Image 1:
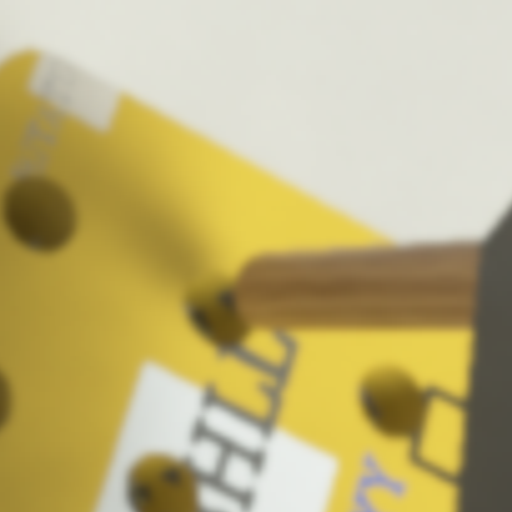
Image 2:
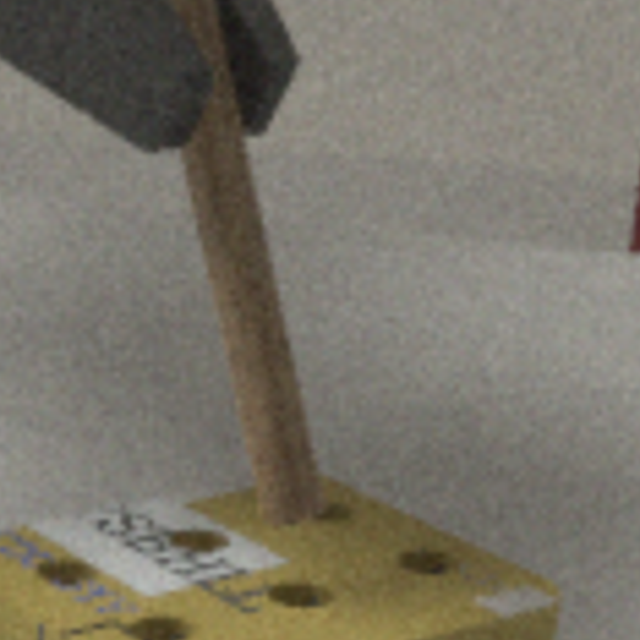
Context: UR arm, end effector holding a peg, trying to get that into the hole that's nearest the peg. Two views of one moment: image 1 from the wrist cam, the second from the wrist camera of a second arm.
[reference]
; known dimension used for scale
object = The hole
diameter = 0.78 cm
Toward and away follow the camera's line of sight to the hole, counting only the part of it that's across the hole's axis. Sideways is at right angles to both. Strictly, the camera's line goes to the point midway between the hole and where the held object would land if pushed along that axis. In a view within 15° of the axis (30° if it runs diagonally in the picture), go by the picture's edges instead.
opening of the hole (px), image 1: [220, 309]
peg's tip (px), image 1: [267, 291]
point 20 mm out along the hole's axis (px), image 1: [330, 234]
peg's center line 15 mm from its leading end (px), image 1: [356, 288]
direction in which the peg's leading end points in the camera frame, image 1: [-0.41, 0.03, 0.91]
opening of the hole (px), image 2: [299, 595]
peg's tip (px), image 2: [295, 518]
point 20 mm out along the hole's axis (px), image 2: [313, 434]
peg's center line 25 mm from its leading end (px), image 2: [248, 309]
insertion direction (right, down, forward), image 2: [0.00, 0.90, 0.43]
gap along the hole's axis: 9.3 mm
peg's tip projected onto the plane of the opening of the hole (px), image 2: [290, 591]
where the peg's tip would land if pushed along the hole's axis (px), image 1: [217, 324]
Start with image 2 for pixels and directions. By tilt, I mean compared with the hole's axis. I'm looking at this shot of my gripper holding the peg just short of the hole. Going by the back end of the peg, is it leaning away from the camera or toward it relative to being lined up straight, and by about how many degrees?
Away from the camera, 9°
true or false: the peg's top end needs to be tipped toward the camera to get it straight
true
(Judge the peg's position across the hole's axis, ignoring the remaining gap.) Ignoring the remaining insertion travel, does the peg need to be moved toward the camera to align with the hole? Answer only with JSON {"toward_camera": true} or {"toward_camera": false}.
{"toward_camera": true}
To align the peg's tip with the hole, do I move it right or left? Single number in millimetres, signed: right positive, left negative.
1.2
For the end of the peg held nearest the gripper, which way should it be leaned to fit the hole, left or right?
right
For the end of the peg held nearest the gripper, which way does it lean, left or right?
left
